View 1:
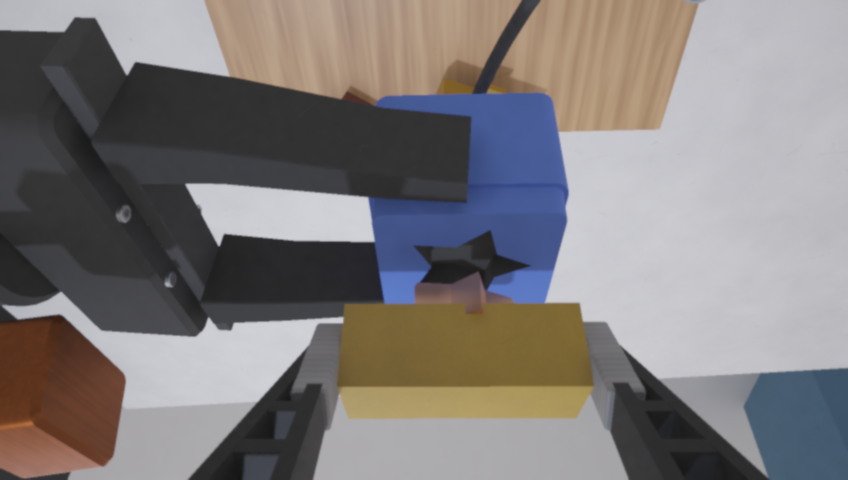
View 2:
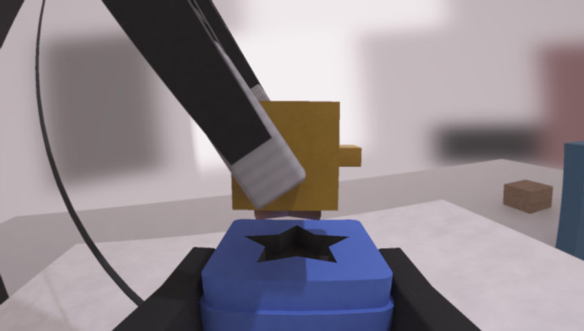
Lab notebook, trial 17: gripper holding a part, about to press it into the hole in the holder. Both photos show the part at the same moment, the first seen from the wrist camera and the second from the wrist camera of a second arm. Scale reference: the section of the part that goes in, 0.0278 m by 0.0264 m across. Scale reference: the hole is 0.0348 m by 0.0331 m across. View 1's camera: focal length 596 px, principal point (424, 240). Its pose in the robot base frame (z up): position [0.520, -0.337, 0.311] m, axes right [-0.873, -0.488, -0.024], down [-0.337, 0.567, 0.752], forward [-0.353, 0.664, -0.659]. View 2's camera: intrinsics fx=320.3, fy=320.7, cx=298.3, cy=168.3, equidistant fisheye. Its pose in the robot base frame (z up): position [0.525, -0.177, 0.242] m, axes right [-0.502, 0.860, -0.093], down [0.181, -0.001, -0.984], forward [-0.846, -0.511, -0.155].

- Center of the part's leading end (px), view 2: (288, 209)
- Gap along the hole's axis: 11.7 mm
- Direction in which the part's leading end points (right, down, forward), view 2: [-0.01, 0.99, 0.14]
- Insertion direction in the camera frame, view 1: [0.01, -0.81, 0.58]

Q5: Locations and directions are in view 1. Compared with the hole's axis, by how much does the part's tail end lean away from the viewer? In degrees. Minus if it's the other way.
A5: 0
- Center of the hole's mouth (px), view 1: (466, 266)
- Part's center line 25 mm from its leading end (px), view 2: (289, 122)
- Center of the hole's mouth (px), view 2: (296, 243)
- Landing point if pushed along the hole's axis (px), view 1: (458, 262)
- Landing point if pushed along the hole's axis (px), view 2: (289, 246)

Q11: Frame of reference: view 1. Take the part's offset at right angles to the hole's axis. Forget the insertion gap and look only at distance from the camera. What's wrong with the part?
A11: Too close to the camera.

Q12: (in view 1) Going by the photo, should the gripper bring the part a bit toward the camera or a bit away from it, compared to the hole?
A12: A bit away from the camera, 2.5 mm.
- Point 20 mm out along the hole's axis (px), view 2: (297, 179)
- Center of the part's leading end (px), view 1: (459, 298)

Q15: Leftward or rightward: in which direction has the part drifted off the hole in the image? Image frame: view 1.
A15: Leftward

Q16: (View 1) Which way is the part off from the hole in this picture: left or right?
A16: left
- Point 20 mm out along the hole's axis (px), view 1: (469, 330)
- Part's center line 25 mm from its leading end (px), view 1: (462, 387)
